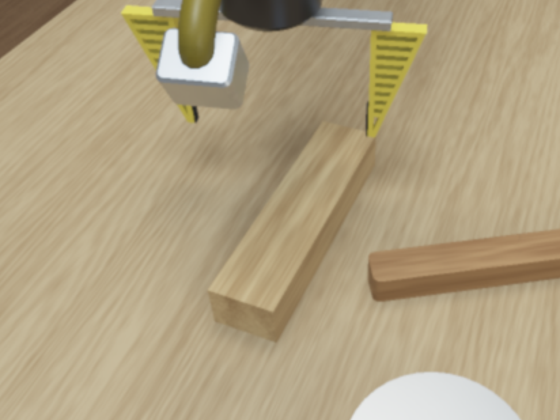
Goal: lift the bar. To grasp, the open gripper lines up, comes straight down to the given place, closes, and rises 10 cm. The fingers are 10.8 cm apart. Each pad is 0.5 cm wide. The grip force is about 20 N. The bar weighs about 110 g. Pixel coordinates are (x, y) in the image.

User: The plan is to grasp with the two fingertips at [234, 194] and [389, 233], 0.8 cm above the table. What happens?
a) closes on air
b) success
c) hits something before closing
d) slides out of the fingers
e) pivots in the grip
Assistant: b
